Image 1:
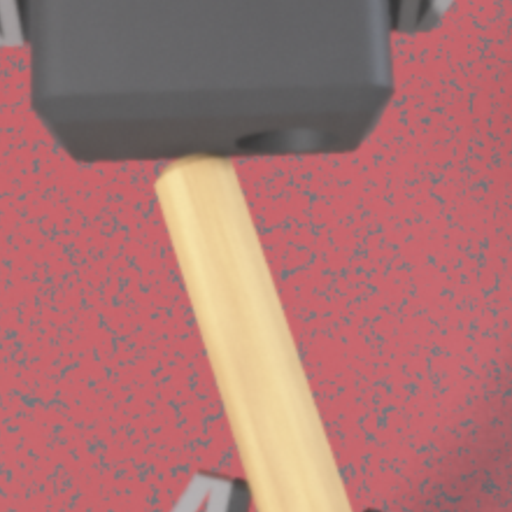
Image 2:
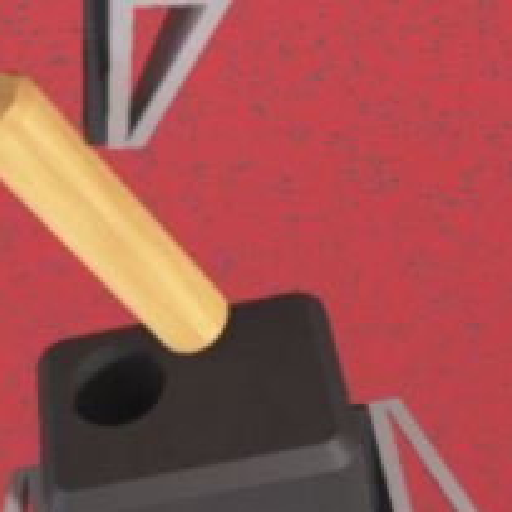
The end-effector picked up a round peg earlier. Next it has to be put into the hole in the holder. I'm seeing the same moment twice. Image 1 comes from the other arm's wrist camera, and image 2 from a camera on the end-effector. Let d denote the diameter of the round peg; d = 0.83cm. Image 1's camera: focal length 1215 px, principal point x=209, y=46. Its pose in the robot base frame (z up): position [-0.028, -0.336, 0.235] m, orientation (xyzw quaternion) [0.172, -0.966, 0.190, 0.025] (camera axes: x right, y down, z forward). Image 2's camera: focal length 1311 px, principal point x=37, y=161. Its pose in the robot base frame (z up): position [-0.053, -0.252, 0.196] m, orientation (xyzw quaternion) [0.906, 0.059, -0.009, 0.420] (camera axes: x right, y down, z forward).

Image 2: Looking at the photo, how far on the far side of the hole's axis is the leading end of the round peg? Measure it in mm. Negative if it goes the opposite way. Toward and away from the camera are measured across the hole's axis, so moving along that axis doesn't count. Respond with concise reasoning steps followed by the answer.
Image 2: tip at x=197, y=322, hole at x=116, y=384
Image 1: tip at x=190, y=164, hole at x=287, y=141
Let g be the gap along the axis, d the offset away from image 2's camera, and s the offset to the right in image 2
s ≈ 10.6 mm
In image 2 it looks 3.0 mm out along the axis: 0.62 g + 0.78 d - 0.05 s = 3.0
In image 1 it looks 2.0 mm out along the axis: 0.98 g + 0.2 d + 0.02 s = 2.0
Solving: g = 1.1 mm, d = 3.7 mm
Answer: 3.7

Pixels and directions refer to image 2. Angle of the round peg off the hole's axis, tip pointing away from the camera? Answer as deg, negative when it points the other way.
3

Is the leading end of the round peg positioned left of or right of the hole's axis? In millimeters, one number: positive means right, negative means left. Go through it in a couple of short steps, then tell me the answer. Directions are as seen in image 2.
Tip at x=197, y=322, hole at x=116, y=384
Gap along the axis ≈ 1.1 mm
Pushed straight in, it lands at x=198, y=328
Its miss has a component of 95.9 px right
Scale that way ≈ 9.07 px/mm
Offset = 95.9 / 9.07 = 10.6 mm
Answer: 10.6

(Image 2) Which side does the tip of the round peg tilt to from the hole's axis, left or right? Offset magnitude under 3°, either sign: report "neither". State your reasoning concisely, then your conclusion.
Tip at x=197, y=322
30 mm back along its center line: x=59, y=177
If it were straight, that would be at x=139, y=128
The difference has a component of 90.8 px left
At about 10.47 px/mm, that's 90.8 / 10.47 = 8.7 mm
Its back end leans asin(8.7 / 30) = 17° that way, so its tip points right
Answer: Right
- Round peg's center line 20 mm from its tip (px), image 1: x=252, y=352
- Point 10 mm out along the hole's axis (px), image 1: x=292, y=242
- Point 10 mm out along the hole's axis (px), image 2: x=94, y=327
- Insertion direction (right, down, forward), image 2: [0.27, 0.70, 0.66]
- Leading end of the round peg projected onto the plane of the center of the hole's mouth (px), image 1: x=189, y=154

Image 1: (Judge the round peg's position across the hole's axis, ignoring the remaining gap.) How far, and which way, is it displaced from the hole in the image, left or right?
10.0 mm left

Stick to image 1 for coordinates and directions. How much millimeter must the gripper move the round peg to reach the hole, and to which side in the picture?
10.0 mm to the right
